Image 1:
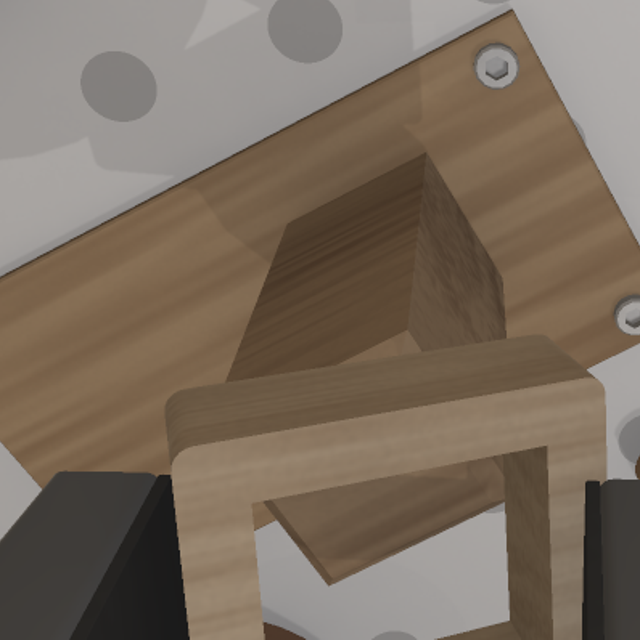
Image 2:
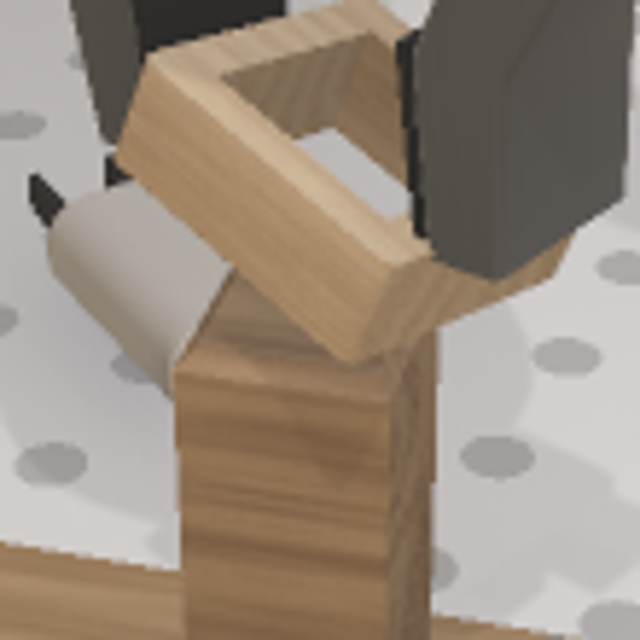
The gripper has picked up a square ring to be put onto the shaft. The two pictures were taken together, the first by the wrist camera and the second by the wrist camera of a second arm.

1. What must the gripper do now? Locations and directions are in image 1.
Swing the square ring's rear end 15° left and 12° away from the camera, pivoting on its leading end. Roll it 28° counterclockwise, as seen from its rear end. Move the square ring 2.3 mm left and 1.8 mm away from the camera. Then guide it straight on.
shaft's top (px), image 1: [364, 475]
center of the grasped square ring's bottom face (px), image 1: [382, 536]
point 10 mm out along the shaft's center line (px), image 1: [355, 541]
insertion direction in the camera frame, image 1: [-0.09, -0.37, 0.92]
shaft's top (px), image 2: [309, 311]
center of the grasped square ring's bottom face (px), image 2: [338, 219]
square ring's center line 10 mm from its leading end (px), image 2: [371, 138]
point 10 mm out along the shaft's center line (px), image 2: [309, 226]
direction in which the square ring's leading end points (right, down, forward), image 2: [-0.33, 0.72, 0.61]
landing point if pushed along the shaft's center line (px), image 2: [338, 315]
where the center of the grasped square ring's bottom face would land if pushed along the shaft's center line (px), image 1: [390, 462]
